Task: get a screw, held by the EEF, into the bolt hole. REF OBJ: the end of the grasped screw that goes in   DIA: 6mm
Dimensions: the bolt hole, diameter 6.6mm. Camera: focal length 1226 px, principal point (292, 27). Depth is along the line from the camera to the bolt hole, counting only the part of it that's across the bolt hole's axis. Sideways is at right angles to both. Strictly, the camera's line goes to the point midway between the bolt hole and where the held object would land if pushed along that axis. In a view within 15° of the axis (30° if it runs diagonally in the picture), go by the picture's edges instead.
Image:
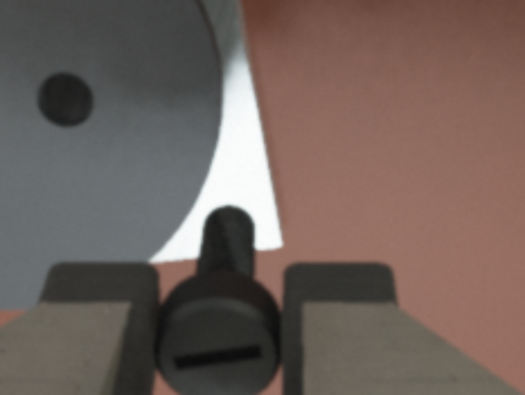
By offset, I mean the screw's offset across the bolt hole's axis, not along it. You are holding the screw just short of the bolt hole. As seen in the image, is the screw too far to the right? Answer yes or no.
Yes

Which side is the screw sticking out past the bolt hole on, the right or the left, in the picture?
right

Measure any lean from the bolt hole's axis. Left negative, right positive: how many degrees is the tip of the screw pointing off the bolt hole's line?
-6°

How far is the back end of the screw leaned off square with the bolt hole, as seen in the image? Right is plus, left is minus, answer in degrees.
6°

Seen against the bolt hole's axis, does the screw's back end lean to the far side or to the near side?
Far side

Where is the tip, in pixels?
(229, 226)

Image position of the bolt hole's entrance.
(65, 100)

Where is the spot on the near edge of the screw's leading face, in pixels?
(241, 204)

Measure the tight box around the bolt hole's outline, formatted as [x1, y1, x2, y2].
[36, 72, 93, 127]

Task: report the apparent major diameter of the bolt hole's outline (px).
59 px

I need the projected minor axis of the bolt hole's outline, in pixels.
53 px

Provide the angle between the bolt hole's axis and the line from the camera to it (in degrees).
24°

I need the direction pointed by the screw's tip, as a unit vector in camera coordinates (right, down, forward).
[0.00, -0.36, 0.93]

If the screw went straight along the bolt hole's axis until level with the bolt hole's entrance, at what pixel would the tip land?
(242, 179)

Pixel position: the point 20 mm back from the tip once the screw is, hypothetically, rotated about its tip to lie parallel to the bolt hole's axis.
(201, 323)
